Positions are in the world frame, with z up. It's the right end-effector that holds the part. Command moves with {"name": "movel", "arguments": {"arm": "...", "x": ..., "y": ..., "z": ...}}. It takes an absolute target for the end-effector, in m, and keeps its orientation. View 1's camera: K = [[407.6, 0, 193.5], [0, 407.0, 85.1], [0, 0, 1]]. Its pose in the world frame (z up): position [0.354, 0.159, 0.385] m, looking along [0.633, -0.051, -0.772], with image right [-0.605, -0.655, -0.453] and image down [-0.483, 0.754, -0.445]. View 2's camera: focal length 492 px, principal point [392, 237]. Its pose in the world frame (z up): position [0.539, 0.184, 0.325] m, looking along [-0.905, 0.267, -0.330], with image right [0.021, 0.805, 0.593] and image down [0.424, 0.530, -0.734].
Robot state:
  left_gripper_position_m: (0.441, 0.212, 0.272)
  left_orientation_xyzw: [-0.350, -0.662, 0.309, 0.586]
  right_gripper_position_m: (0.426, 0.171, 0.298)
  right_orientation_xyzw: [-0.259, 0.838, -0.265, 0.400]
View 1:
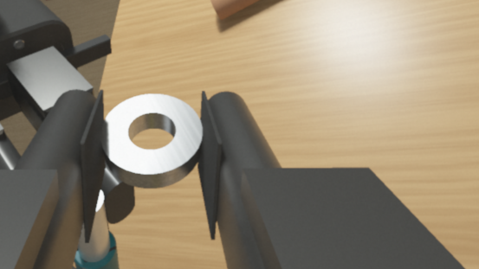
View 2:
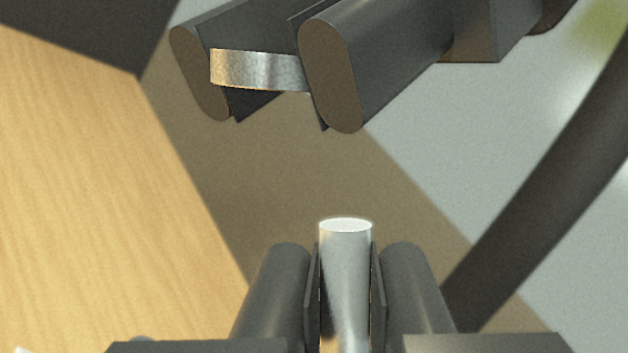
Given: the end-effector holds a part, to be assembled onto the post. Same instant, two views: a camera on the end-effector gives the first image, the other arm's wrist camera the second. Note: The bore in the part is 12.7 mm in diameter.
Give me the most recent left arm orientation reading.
[-0.350, -0.662, 0.309, 0.586]
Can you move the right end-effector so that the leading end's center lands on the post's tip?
{"name": "movel", "arguments": {"arm": "right", "x": 0.442, "y": 0.200, "z": 0.286}}
